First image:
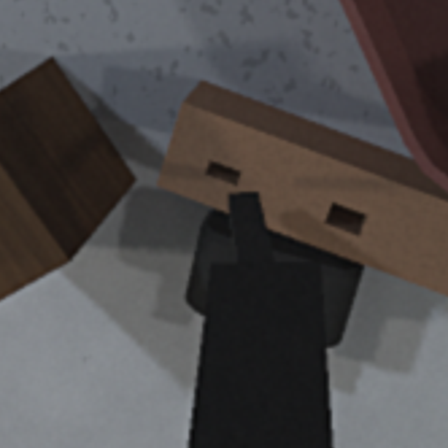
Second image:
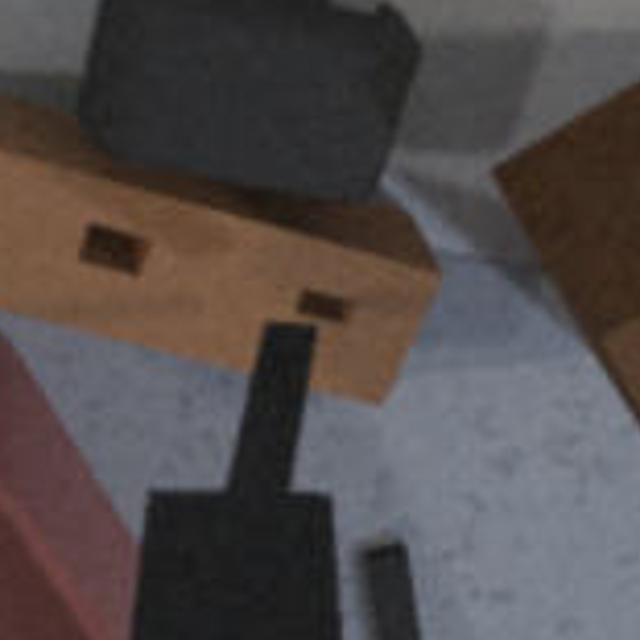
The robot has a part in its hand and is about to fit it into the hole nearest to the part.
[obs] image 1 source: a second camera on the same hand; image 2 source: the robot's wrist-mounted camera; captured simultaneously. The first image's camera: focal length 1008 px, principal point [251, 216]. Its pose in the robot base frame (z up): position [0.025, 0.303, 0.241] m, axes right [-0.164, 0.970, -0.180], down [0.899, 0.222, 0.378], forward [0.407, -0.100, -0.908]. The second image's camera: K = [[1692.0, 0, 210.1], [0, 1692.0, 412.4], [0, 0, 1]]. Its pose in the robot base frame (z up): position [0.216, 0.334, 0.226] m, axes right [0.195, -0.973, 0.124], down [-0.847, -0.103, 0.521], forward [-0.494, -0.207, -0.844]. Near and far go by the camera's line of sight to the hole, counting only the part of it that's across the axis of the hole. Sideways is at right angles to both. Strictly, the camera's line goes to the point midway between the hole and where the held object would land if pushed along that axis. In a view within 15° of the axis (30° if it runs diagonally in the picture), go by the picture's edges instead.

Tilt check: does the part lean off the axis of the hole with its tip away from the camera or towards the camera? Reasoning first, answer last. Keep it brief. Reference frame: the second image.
Tip at [291, 330]
30 mm back along its center line: [267, 446]
If it were straight, that would be at [332, 451]
The difference has a component of 22.6 px towards the camera
At about 6.96 px/mm, that's 22.6 / 6.96 = 3.2 mm
Its back end leans asin(3.2 / 30) = 6° that way, so its tip points away from the camera
Answer: away
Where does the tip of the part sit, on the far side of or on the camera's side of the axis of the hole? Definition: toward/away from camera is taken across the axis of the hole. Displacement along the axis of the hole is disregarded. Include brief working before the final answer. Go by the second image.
The second image: tip at [291, 330], hole at [325, 306]
The first image: tip at [243, 197], hole at [223, 172]
Let g be the gap along the axis, d the offset away from the second image's camera, and s the offset to the right in the second image
s ≈ -5.6 mm
In the second image it looks 1.3 mm out along the axis: 0.5 g + 0.86 d + 0.02 s = 1.3
In the first image it looks 2.4 mm out along the axis: 0.4 g - 0.58 d + 0.71 s = 2.4
Solving: g = 9.9 mm, d = -4.1 mm
Answer: camera's side
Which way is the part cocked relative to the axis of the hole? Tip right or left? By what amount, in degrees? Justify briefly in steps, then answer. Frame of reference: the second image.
Tip at [291, 330]
30 mm back along its center line: [267, 446]
If it were straight, that would be at [332, 451]
The difference has a component of 59.1 px left
At about 8.42 px/mm, that's 59.1 / 8.42 = 7.0 mm
Its back end leans asin(7.0 / 30) = 13° that way, so its tip points right
Answer: right, 13°
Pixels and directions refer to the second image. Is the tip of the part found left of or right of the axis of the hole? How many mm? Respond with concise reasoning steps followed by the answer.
Tip at [291, 330], hole at [325, 306]
Gap along the axis ≈ 10.0 mm
Pushed straight in, it lands at [279, 296]
Its miss has a component of 40.1 px left
Scale that way ≈ 7.19 px/mm
Offset = 40.1 / 7.19 = 5.6 mm
Answer: left, 5.6 mm
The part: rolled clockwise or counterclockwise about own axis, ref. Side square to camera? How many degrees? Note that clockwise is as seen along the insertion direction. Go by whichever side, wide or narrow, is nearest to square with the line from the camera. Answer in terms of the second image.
counterclockwise, 8°
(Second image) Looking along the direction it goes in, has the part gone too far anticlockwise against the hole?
Yes
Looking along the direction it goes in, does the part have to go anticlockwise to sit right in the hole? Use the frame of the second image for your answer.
No
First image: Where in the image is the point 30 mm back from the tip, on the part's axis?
[253, 254]
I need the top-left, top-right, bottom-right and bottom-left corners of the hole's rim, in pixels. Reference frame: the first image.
[209, 159], [241, 171], [236, 186], [204, 174]
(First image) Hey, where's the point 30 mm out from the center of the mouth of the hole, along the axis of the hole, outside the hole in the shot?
[194, 221]
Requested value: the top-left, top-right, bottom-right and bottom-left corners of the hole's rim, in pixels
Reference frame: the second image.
[304, 287], [357, 302], [346, 325], [293, 311]
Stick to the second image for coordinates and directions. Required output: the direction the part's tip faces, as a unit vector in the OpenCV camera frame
[0.13, -0.50, 0.86]
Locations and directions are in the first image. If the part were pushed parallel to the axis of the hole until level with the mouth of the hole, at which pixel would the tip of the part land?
[250, 182]
